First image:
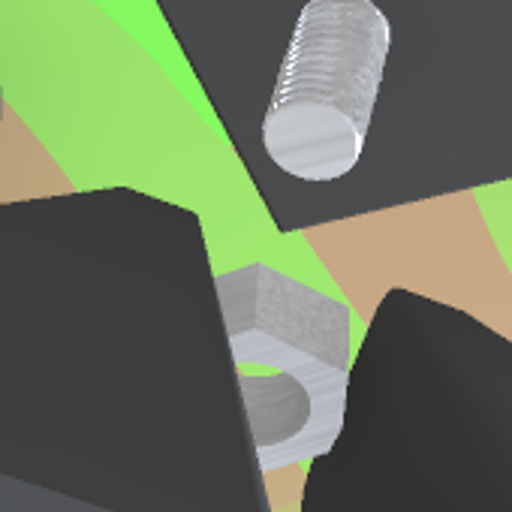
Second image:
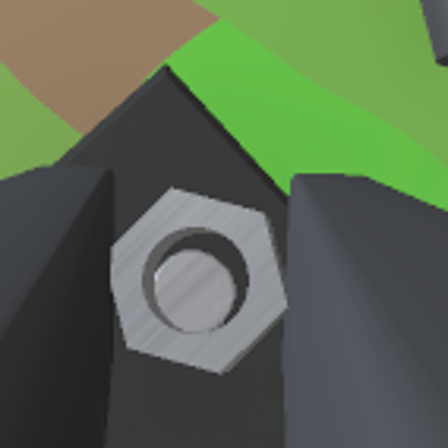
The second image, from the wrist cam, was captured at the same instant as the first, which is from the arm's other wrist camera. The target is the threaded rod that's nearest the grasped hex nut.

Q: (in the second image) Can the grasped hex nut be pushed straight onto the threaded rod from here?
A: Not yet. Tilt the grasped hex nut's tail end 9.0 degrees right, pivoting on its leading end. Then push it straight on.
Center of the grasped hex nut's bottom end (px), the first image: (254, 335)
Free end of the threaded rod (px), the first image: (311, 141)
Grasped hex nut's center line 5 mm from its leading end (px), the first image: (249, 404)
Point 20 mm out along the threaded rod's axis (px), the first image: (243, 370)
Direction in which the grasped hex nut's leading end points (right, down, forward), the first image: [0.00, -0.71, 0.70]
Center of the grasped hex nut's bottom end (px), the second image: (205, 283)
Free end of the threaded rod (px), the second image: (192, 292)
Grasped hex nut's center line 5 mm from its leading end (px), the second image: (195, 280)
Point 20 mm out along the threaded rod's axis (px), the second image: (207, 282)
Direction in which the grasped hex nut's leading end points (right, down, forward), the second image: [0.05, 0.04, 1.00]
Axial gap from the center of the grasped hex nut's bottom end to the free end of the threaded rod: 17.2 mm
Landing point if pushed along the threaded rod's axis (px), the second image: (192, 292)
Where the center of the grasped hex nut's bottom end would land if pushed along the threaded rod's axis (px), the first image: (310, 142)
